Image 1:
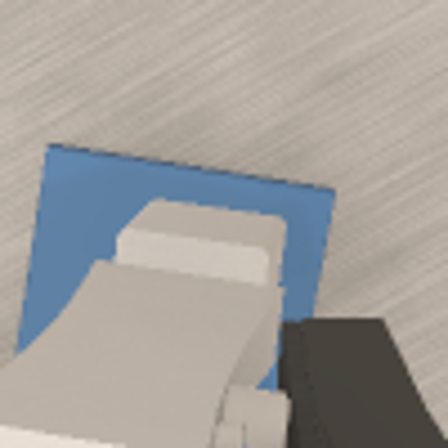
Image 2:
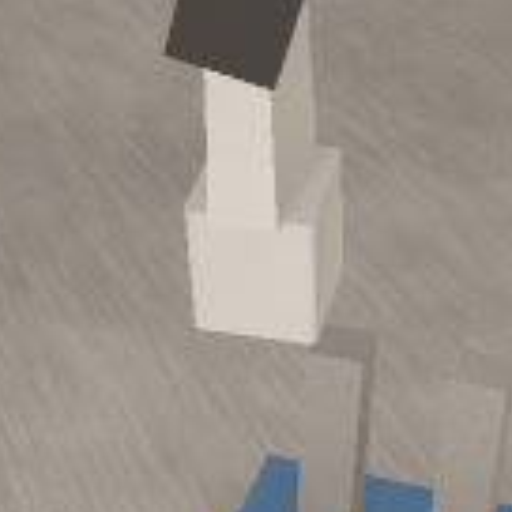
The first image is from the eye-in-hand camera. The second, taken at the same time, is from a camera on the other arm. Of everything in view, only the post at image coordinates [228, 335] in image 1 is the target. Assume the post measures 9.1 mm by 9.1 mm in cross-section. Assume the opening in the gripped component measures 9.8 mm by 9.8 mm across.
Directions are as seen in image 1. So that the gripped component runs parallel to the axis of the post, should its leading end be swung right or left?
left

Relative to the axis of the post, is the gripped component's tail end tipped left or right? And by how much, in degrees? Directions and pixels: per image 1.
left, 9 degrees

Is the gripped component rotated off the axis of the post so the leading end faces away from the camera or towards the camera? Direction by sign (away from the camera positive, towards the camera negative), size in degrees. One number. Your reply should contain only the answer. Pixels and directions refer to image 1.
4

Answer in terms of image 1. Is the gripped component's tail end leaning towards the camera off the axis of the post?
yes

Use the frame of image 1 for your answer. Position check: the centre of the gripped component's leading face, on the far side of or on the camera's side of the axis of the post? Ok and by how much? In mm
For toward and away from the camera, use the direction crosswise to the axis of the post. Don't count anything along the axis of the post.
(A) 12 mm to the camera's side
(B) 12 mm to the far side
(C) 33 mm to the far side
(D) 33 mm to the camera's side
A

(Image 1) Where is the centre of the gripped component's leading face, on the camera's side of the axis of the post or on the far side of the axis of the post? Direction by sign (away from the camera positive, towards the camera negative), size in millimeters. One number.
-12

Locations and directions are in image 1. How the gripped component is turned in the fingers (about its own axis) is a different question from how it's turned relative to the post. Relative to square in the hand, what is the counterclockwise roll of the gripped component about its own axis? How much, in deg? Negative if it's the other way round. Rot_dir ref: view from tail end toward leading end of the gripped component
-6

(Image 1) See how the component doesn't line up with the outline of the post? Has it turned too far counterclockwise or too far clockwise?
counterclockwise

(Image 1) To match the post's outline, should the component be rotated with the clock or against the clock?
with

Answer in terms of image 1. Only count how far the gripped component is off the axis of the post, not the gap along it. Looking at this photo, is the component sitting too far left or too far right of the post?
It's sitting too far left.

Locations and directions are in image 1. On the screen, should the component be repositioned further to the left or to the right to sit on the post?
It should be repositioned further to the right.

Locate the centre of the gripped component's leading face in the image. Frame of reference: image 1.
(210, 275)

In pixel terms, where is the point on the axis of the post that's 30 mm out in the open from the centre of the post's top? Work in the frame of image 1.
(237, 405)

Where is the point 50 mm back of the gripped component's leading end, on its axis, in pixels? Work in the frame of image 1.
(144, 371)

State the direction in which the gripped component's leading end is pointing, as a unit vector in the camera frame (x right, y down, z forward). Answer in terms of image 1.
[0.18, -0.13, 0.97]

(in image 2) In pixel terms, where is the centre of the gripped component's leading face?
(269, 297)

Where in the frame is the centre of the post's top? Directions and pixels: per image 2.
(342, 342)

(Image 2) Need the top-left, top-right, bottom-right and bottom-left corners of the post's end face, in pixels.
(322, 323), (377, 333), (362, 363), (306, 352)

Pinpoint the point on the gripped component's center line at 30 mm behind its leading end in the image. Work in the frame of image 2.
(261, 132)

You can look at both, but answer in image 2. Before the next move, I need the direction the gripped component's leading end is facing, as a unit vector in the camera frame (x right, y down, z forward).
[0.07, 0.70, 0.71]

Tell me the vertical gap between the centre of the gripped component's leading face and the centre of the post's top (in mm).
9 mm

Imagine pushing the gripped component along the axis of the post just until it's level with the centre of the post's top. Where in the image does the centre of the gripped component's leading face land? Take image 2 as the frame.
(267, 345)

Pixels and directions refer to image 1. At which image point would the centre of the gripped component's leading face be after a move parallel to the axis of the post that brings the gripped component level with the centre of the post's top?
(208, 259)
